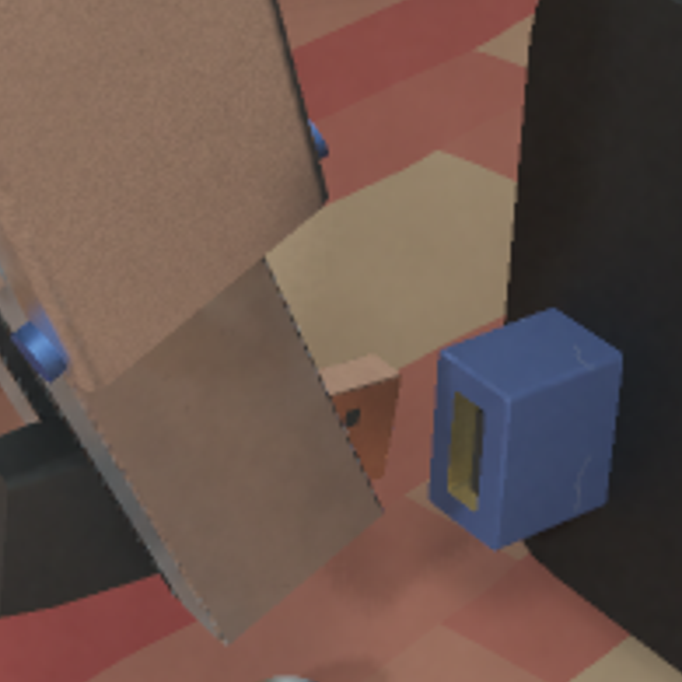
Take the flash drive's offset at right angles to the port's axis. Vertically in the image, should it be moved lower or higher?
Lower

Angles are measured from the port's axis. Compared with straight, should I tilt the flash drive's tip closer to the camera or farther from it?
Closer to the camera.

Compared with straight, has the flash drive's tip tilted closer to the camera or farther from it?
Farther from the camera.

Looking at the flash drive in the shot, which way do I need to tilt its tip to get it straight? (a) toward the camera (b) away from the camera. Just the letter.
a

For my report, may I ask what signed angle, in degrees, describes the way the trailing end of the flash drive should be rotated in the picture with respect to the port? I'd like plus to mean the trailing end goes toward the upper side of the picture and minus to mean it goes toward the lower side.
-3°

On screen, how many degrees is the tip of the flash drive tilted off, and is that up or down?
3°, down

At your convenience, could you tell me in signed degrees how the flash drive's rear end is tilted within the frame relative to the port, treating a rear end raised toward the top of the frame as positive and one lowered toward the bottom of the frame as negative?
+3°

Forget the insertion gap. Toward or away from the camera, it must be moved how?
Away from the camera

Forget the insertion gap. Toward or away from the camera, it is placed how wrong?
Too much toward the camera

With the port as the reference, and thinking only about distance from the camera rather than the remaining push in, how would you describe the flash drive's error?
Closer to the camera than the target
